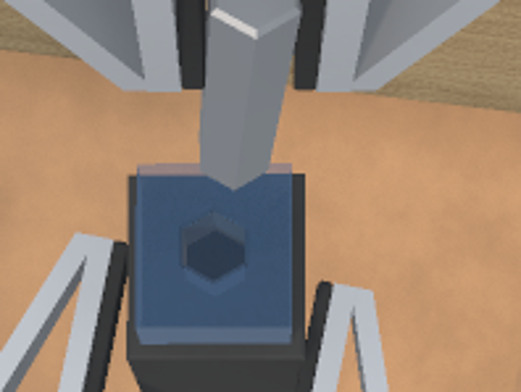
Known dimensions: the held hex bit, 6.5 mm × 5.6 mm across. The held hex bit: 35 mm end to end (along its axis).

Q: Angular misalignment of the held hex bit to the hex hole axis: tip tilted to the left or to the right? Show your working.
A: Tip at [233, 153]
30 mm back along its center line: [251, 15]
If it were straight, that would be at [227, 15]
The difference has a component of 24.1 px to the right
At about 15.64 px/mm, that's 24.1 / 15.64 = 1.5 mm
Its rear end leans asin(1.5 / 30) = 3° that way, so its tip points to the left
Answer: Left
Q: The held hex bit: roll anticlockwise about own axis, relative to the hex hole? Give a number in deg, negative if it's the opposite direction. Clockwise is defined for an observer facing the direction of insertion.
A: 1
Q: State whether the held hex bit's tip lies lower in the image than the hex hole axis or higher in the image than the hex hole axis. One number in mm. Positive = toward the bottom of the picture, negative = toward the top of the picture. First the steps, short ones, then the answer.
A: Tip at [233, 153], hex hole at [213, 244]
Gap along the axis ≈ 25.5 mm
Pushed straight in, it lands at [236, 230]
Its miss has a component of 13.8 px toward the top of the picture
Scale that way ≈ 10.15 px/mm
Offset = 13.8 / 10.15 = 1.4 mm
Answer: -1.4
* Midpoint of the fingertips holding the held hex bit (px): [249, 53]
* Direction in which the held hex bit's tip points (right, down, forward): [0.00, 0.09, 1.00]
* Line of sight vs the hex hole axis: 14°
